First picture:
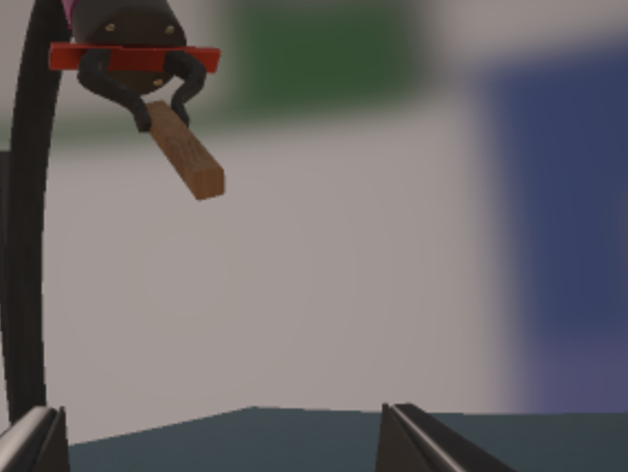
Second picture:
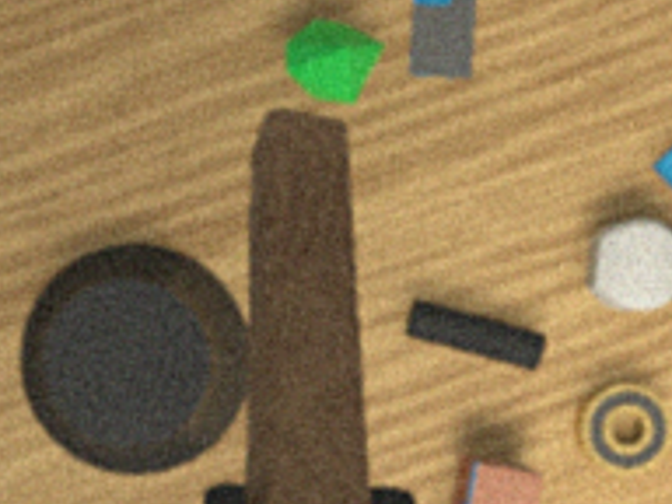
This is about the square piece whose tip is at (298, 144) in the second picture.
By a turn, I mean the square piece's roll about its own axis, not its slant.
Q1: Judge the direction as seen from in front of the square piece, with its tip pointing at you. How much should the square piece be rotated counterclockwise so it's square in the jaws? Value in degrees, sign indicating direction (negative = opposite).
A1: -13.2
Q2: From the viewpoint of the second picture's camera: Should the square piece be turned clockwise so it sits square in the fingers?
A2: No
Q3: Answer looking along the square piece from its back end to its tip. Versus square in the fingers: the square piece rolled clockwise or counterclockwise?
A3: Clockwise
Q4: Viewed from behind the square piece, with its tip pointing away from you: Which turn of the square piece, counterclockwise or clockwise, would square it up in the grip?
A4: Counterclockwise
